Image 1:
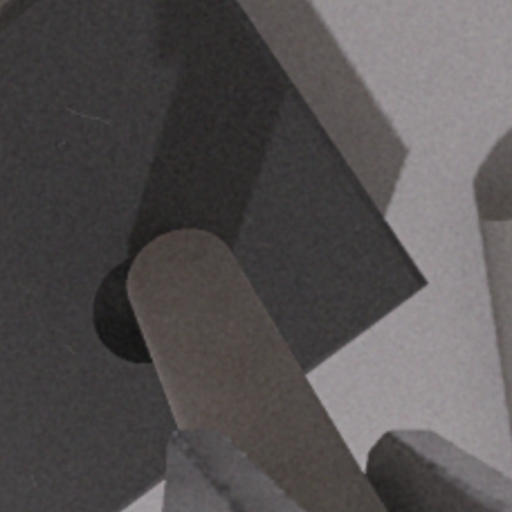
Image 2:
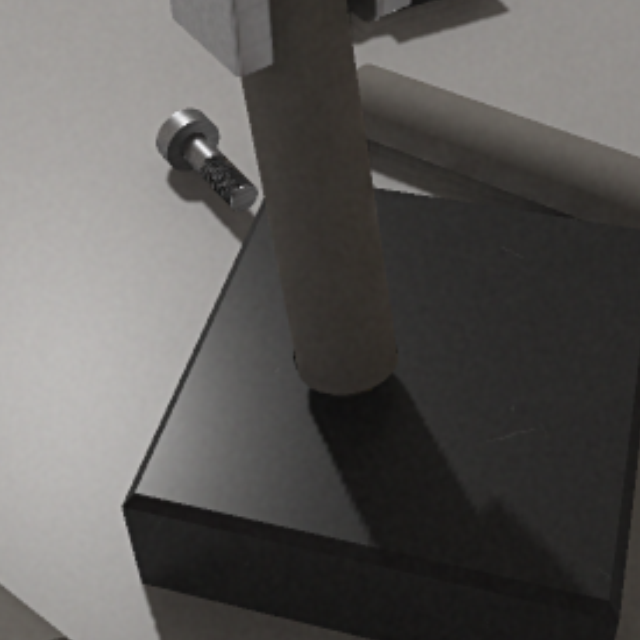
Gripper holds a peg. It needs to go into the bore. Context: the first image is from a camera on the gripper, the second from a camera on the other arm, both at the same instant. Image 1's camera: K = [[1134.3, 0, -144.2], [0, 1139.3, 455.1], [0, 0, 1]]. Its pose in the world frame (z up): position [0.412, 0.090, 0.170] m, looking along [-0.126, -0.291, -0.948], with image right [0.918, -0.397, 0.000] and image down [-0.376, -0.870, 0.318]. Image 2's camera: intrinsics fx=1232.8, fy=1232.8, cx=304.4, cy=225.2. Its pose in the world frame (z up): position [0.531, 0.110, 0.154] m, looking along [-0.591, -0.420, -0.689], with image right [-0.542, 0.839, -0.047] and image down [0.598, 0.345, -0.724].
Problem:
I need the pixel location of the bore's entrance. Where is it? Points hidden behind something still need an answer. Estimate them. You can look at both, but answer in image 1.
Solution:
(148,309)
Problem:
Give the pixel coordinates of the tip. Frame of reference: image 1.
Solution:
(178,273)
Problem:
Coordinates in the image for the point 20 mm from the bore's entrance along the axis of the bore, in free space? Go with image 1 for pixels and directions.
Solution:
(190,342)
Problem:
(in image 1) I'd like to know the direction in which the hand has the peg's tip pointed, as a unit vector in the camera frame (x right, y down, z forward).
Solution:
[0.04, -0.54, 0.84]
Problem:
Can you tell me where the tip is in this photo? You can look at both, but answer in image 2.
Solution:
(349,374)
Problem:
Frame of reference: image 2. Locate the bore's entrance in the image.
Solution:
(345,353)
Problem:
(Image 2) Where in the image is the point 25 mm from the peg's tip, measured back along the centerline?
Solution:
(323,217)
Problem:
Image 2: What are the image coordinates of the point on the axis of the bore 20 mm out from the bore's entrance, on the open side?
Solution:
(341,253)
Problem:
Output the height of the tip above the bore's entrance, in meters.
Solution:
0.002 m
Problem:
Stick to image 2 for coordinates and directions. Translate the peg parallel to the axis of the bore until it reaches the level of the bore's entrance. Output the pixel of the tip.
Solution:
(350,385)
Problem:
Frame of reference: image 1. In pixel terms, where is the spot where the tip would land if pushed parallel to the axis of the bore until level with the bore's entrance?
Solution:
(173,270)
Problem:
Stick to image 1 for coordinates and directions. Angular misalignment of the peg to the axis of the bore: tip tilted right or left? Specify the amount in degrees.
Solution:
right, 2 degrees
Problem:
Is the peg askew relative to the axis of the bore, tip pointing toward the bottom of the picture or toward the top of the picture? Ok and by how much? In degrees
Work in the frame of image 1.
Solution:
up, 15 degrees
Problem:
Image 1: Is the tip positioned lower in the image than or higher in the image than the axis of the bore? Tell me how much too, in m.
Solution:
higher, 0.005 m
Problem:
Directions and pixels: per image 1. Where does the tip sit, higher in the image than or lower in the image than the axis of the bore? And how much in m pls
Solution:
higher, 0.005 m
